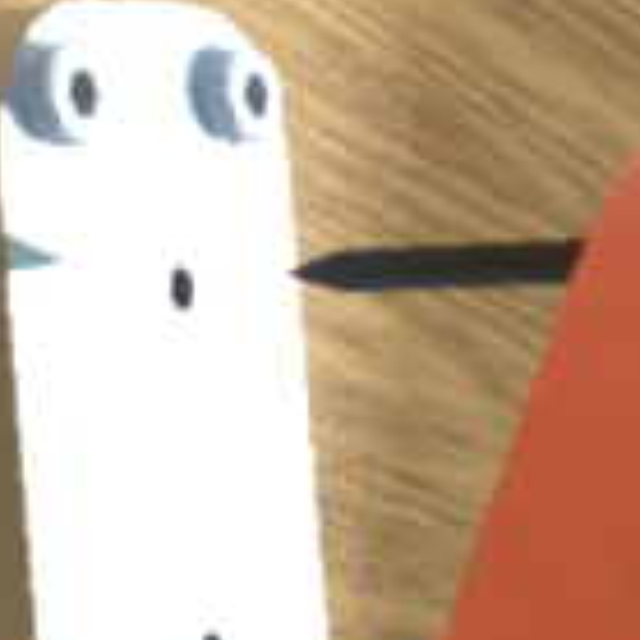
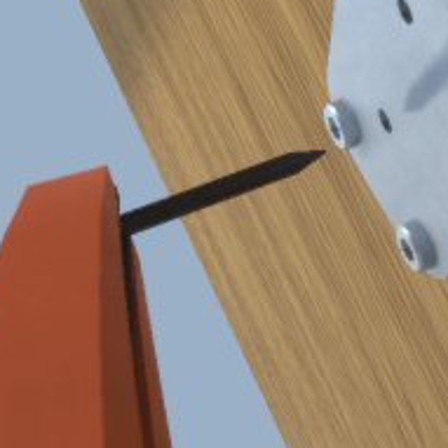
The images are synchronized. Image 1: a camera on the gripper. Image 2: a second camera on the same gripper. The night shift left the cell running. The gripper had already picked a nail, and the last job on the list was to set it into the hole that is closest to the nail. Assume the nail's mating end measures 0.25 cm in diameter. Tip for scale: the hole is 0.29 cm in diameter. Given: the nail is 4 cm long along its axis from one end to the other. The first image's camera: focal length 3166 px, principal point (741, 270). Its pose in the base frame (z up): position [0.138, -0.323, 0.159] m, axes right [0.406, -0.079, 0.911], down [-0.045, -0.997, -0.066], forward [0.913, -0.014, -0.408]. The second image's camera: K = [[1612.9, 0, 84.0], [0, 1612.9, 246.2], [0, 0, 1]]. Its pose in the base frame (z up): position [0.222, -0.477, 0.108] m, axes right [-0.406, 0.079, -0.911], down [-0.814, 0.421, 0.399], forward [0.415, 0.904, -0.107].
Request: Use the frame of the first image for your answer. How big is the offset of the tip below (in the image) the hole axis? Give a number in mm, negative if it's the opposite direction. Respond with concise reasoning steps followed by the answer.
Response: Tip at (285, 273), hole at (182, 288)
Gap along the axis ≈ 7.2 mm
Pushed straight in, it lands at (179, 281)
Its miss has a component of 7.2 px toward the top of the picture
Scale that way ≈ 17.29 px/mm
Offset = 7.2 / 17.29 = 0.4 mm
=> -0.4
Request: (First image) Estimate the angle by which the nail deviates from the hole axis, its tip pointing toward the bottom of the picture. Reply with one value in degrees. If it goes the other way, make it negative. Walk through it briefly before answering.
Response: Tip at (285, 273)
10 mm back along its center line: (445, 266)
If it were straight, that would be at (440, 261)
The difference has a component of 5.4 px toward the bottom of the picture
At about 17.97 px/mm, that's 5.4 / 17.97 = 0.3 mm
Its tail end leans asin(0.3 / 10) = 2° that way, so its tip points toward the top of the picture
=> -2
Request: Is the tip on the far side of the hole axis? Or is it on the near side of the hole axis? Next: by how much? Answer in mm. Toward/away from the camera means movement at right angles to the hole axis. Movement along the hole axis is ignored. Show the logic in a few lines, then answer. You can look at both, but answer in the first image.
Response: The first image: tip at (285, 273), hole at (182, 288)
The second image: tip at (325, 151), hole at (384, 121)
Let g be the gap along the axis, d the offset away from the first image's camera, and s the offset downward in the first image
s ≈ -0.4 mm
In the first image it looks 5.8 mm out along the axis: 0.83 g + 0.56 d = 5.8
In the second image it looks 0.4 mm across the axis (down is positive): -0.91 d - 0.41 s = 0.4
Solving: g = 7.2 mm, d = -0.3 mm
=> Near side, 0.3 mm
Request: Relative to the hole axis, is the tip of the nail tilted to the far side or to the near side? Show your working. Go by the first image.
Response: If it were straight, the nail would be seen about 58° from end-on
It's seen about 61° from end-on
Its tail end leans 61 - 58 = 3° to the far side, so its tip points to the near side
=> Near side
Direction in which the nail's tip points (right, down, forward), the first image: [-0.93, 0.04, 0.36]
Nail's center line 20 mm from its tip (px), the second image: (151, 215)
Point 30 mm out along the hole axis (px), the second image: (130, 232)
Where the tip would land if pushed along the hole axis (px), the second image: (385, 124)
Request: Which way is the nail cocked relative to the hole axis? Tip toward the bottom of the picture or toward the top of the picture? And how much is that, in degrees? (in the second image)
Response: Down, 3°
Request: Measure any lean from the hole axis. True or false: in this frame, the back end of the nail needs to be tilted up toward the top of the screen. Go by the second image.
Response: False
